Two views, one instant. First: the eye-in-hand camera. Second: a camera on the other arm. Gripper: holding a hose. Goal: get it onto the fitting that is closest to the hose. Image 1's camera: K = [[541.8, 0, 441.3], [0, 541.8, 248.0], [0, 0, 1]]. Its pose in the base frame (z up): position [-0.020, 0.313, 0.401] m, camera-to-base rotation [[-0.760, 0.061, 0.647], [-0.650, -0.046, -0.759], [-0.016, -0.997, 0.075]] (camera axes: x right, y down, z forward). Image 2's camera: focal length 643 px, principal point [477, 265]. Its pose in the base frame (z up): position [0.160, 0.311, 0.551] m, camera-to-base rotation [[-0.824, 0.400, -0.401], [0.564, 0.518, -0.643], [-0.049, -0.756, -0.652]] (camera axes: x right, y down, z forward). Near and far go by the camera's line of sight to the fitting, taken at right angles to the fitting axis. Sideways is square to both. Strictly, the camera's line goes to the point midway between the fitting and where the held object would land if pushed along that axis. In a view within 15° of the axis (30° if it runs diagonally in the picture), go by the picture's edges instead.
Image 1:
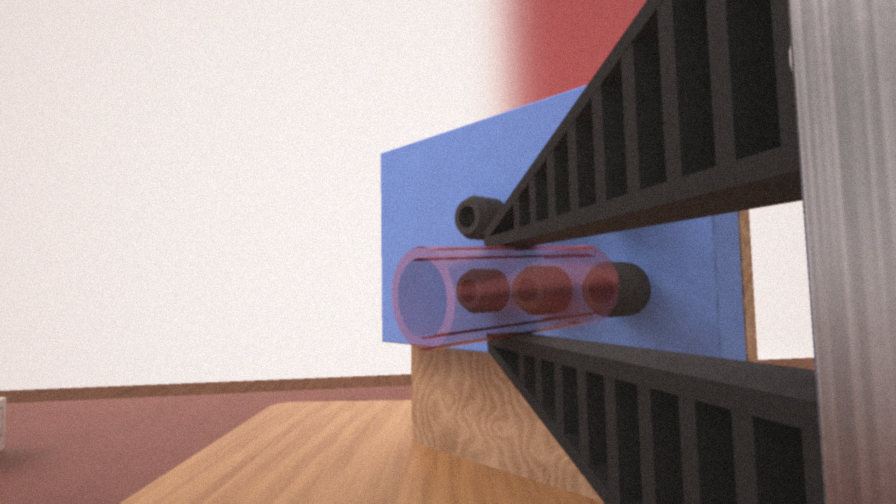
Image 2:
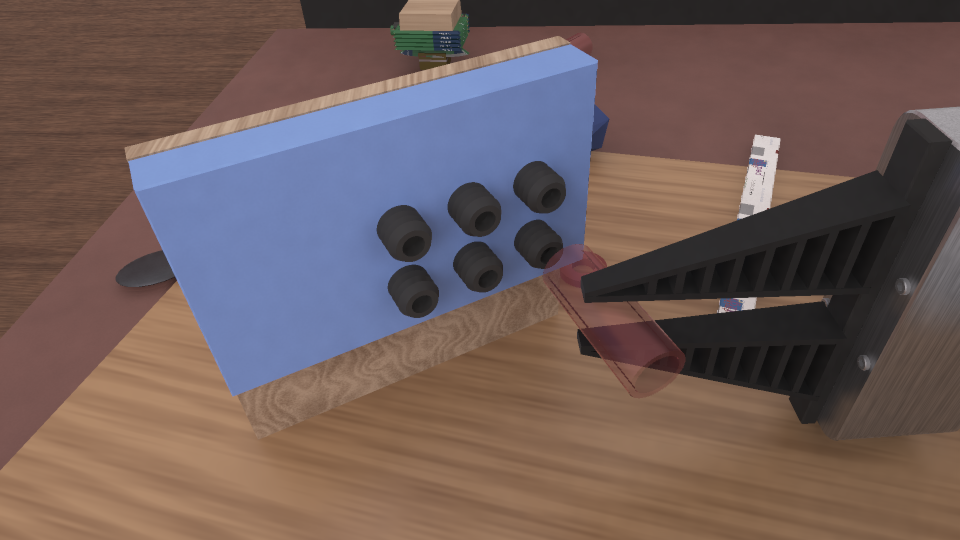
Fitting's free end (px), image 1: [601, 289]
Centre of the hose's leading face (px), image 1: [584, 284]
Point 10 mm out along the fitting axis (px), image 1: [580, 290]
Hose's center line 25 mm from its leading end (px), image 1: [518, 290]
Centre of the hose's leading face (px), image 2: [567, 266]
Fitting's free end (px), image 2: [549, 255]
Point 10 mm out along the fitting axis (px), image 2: [564, 271]
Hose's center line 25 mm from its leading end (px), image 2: [606, 313]
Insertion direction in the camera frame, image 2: [-0.46, -0.56, 0.69]
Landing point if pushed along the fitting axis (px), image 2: [552, 251]
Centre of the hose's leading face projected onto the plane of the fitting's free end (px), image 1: [605, 284]

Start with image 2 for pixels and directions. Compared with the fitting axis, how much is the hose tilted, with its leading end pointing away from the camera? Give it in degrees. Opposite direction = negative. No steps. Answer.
-1

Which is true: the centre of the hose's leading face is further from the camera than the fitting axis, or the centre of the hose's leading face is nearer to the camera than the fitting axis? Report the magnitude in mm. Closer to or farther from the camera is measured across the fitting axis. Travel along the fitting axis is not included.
0.5 mm nearer

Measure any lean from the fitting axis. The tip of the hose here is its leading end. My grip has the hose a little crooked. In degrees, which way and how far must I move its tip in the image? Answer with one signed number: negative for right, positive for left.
4°

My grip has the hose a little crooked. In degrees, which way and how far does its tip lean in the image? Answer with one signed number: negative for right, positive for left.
-4°
